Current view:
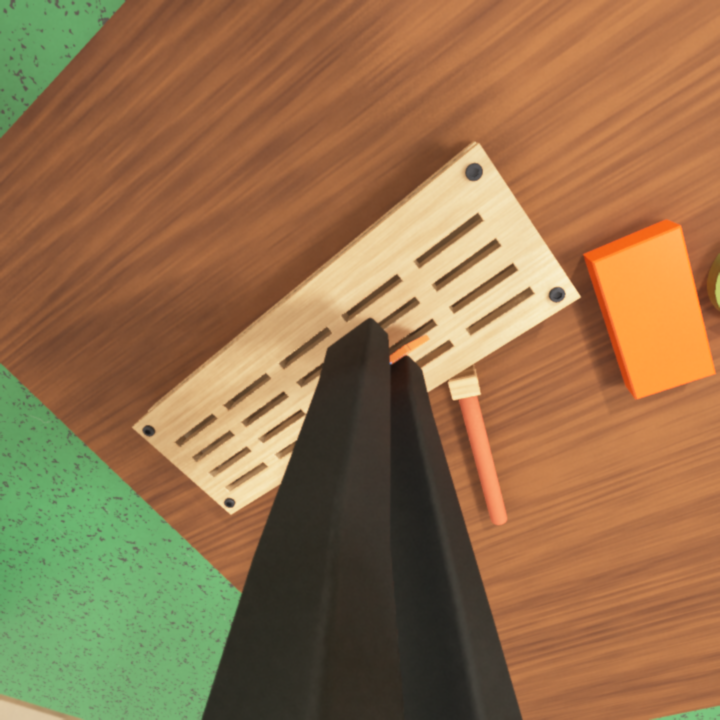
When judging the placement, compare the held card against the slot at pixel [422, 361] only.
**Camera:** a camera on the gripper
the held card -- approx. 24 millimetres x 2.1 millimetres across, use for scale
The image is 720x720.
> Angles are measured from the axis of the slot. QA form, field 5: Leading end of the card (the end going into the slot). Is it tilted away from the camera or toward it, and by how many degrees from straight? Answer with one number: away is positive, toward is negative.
16°

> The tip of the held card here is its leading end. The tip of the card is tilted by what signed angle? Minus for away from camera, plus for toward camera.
-16°

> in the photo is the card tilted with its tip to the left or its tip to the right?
right

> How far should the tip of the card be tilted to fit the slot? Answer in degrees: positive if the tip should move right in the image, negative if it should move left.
-13°

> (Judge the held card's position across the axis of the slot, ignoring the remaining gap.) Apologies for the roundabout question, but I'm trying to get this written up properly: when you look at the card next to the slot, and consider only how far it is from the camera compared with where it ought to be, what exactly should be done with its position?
Move it farther from the camera

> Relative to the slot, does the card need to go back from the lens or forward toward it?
Back from the lens, 3 mm.

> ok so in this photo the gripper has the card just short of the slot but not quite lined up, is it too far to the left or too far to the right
too far to the left

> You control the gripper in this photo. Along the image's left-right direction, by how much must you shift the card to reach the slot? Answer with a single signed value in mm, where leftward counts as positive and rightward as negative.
-8 mm
